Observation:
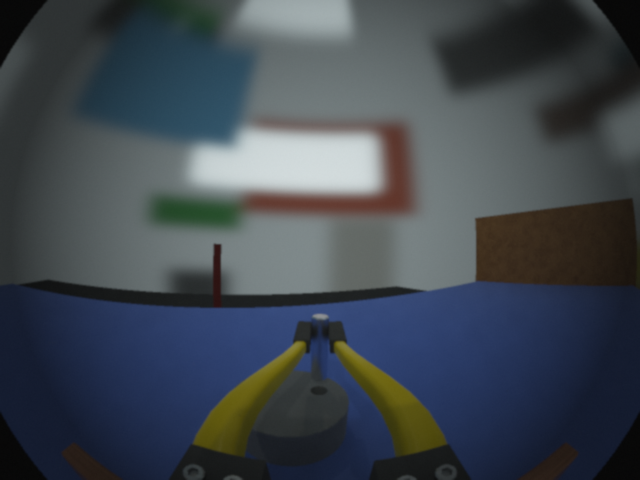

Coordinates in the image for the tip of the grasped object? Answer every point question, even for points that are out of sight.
(318, 377)
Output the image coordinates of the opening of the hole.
(318, 390)
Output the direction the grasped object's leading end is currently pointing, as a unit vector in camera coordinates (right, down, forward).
[-0.02, 1.00, -0.07]
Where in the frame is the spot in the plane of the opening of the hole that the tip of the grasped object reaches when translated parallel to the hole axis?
(318, 387)
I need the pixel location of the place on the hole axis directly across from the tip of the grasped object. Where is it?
(319, 380)
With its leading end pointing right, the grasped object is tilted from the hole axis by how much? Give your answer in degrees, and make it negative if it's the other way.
0
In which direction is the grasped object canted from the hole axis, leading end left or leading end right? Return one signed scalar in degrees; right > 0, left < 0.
0
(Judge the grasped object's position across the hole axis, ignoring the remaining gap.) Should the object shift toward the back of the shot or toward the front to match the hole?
Toward the front
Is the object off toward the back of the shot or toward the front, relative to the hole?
Toward the back
